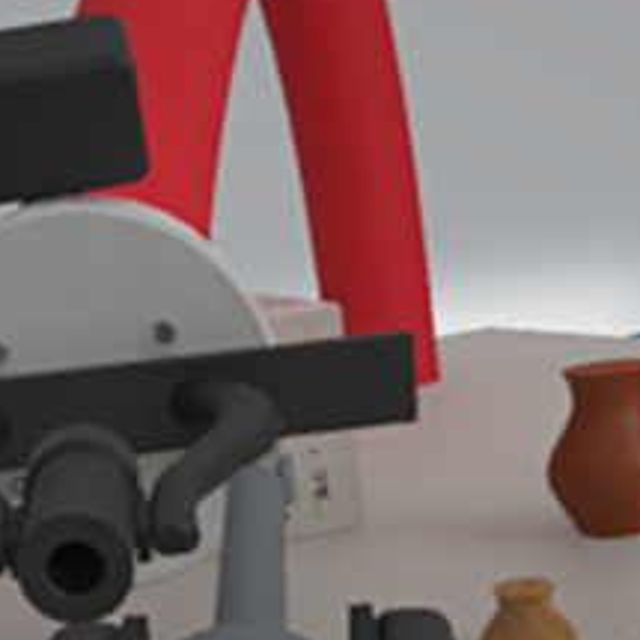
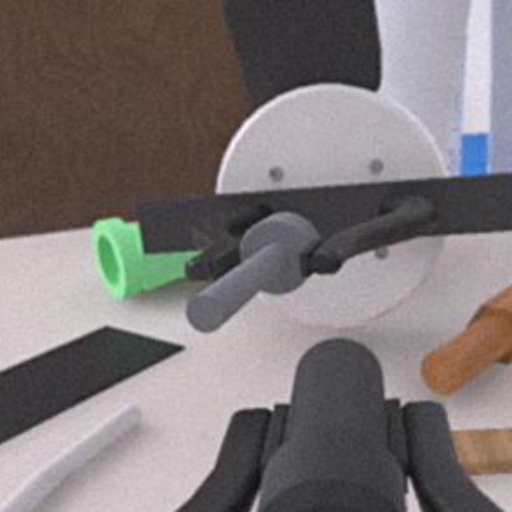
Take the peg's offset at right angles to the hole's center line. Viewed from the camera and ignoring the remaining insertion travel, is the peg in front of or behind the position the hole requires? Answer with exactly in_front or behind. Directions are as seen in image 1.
in_front
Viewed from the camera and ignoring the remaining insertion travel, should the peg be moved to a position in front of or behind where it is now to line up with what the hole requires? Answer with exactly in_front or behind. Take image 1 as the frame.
behind
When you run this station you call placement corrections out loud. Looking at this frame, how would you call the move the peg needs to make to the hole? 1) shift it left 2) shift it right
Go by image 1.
1
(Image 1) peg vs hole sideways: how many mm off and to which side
23 mm, right
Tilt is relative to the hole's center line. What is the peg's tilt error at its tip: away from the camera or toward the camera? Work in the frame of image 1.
The tip is off by 4° toward the camera.
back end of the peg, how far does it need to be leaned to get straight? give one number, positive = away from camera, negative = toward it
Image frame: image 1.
-4°
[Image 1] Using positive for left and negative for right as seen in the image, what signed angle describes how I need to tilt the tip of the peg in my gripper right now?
7°
